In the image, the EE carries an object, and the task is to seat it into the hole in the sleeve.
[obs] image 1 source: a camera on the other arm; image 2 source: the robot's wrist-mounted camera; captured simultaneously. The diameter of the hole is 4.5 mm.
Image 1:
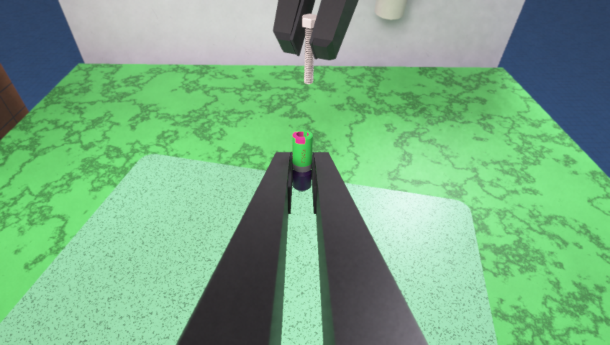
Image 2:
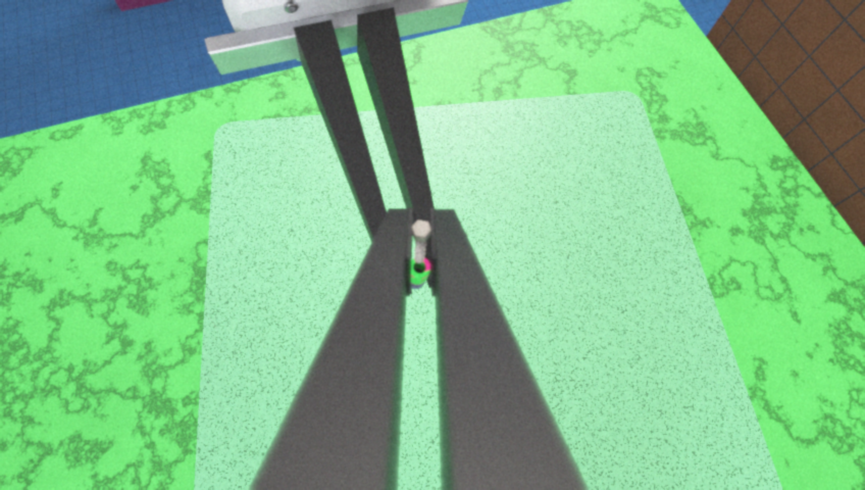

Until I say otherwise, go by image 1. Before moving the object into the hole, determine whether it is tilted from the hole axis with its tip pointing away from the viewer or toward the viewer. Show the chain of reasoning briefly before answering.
If it were straight, the object would be seen about 71° from end-on
It's seen about 63° from end-on
Its tail end leans 71 - 63 = 8° toward the viewer, so its tip points away from the viewer
Answer: Away
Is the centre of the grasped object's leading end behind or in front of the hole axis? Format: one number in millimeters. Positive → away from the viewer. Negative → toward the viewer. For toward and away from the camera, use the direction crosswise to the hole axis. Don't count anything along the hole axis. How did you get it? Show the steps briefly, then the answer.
Image 1: tip at (308, 82), hole at (302, 134)
Image 2: tip at (419, 258), hole at (419, 267)
Let g be the gap along the axis, d the offset away from image 1's camera, and s the offset to the right in image 1
s ≈ 1.7 mm
In image 1 it looks 17.0 mm out along the axis: 0.89 g + 0.45 d = 17.0
In image 2 it looks 2.5 mm out along the axis: 0.22 g - 0.8 d - 0.55 s = 2.5
Solving: g = 18.7 mm, d = 0.8 mm
Answer: 0.8
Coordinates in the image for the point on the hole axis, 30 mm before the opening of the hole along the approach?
(303, 47)
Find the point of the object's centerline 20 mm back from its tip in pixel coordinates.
(310, 19)
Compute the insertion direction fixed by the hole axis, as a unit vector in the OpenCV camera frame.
[-0.01, 0.84, 0.55]
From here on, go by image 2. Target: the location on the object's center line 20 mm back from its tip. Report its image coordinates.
(421, 230)
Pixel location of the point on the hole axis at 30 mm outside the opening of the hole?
(427, 243)
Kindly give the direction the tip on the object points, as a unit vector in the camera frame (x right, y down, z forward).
[-0.04, 0.39, 0.92]
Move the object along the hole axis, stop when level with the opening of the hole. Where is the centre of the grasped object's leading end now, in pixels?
(415, 271)
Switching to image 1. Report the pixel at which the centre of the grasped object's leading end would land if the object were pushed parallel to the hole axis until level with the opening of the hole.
(307, 133)
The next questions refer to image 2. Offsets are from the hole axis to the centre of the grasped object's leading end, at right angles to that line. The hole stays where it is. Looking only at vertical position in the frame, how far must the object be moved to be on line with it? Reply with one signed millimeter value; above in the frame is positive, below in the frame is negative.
+1.4 mm
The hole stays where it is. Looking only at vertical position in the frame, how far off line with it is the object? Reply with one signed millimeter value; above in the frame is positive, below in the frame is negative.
-1.4 mm
